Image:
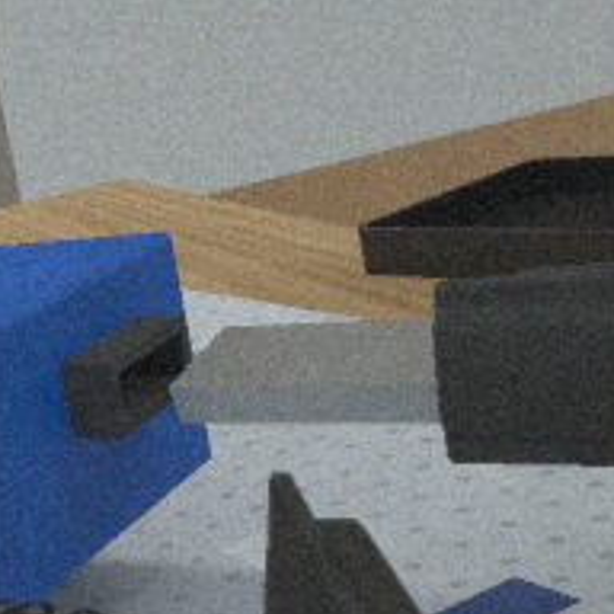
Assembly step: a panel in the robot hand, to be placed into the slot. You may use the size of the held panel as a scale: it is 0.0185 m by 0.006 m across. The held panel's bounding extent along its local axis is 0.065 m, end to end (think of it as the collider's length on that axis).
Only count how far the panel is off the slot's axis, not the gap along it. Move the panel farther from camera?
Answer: No
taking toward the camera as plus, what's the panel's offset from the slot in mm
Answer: -1.8 mm
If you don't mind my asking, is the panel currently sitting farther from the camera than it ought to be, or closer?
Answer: farther
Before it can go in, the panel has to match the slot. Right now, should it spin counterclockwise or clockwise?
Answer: clockwise
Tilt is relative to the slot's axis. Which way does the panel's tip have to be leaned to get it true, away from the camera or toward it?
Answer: Toward
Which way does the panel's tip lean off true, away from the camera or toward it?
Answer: Away
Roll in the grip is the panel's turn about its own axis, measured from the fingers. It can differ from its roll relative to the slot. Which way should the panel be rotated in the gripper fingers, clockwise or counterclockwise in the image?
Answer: Clockwise
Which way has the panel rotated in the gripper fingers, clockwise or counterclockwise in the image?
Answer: Counterclockwise
